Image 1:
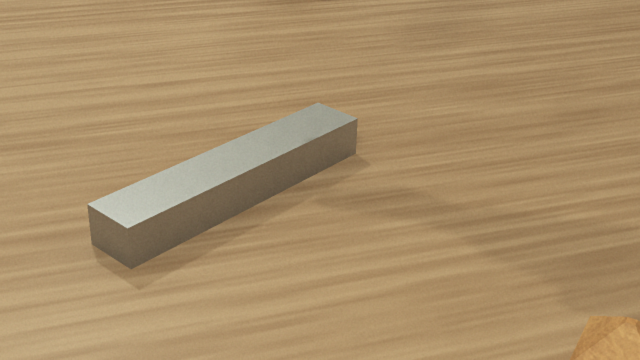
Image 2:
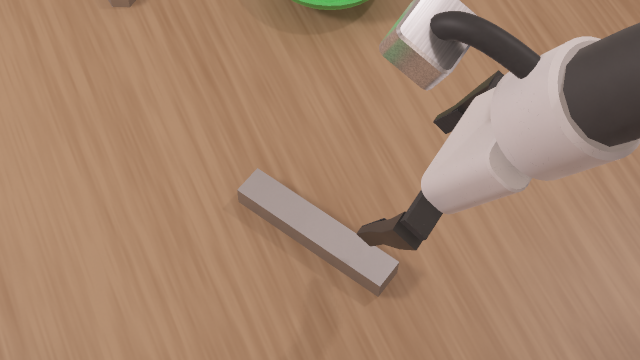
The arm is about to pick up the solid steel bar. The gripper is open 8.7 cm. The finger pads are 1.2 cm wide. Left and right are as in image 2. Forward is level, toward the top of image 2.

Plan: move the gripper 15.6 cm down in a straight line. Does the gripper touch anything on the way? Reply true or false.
true
